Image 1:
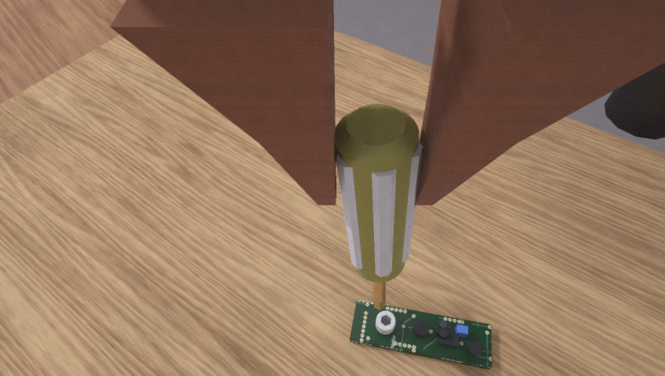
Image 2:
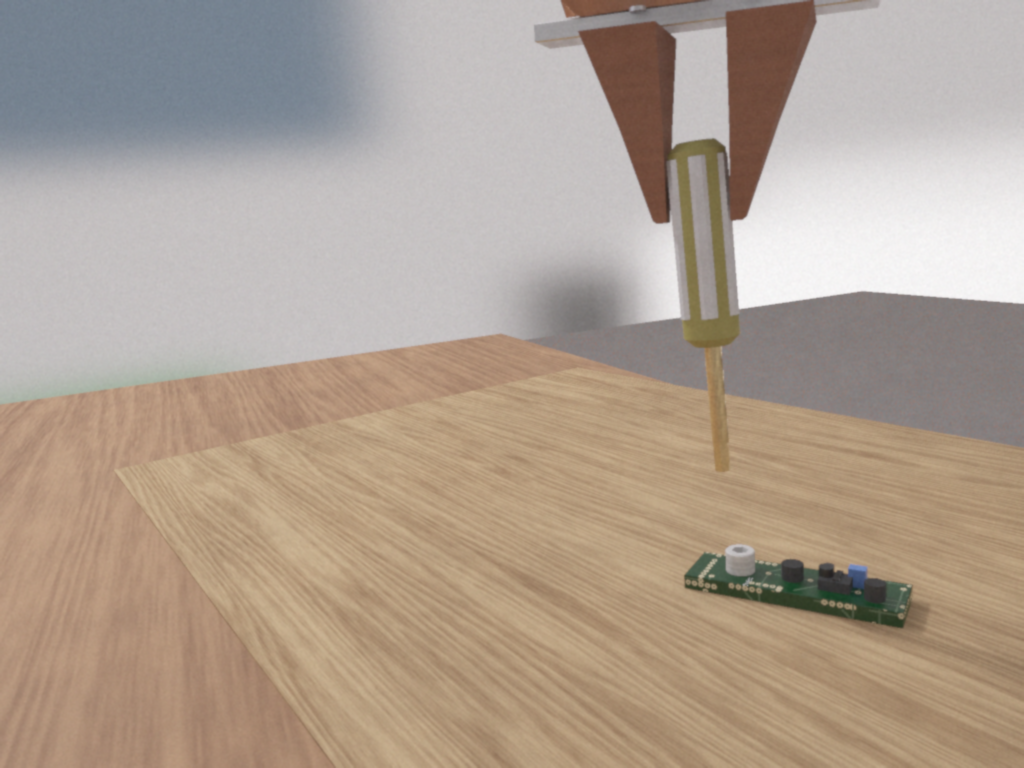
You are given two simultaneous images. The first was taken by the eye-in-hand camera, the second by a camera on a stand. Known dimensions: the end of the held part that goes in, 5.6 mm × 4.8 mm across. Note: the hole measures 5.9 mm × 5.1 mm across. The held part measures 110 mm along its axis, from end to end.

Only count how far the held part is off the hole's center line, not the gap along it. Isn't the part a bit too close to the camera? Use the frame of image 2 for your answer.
Yes

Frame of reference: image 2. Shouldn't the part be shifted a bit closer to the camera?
No

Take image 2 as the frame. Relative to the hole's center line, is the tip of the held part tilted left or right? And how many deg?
right, 3 degrees

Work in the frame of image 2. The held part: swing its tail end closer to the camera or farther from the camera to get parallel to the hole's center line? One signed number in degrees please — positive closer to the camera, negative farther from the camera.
1

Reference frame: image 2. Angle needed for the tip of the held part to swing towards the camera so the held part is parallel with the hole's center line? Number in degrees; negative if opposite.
-1

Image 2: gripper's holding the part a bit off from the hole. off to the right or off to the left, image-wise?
to the left

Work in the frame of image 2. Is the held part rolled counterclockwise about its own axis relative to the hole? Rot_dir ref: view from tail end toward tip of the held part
yes
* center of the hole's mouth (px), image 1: [386, 320]
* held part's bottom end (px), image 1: [379, 304]
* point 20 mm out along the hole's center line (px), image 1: [388, 307]
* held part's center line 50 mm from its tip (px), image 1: [378, 253]
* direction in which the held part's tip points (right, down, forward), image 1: [0.08, 0.59, 0.80]
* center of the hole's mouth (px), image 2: [740, 549]
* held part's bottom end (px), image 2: [723, 470]
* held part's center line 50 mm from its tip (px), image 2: [711, 327]
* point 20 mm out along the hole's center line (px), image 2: [738, 496]
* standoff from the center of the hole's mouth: 30.1 mm
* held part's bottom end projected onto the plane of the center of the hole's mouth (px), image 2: [725, 551]
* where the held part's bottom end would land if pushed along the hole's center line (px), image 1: [376, 324]
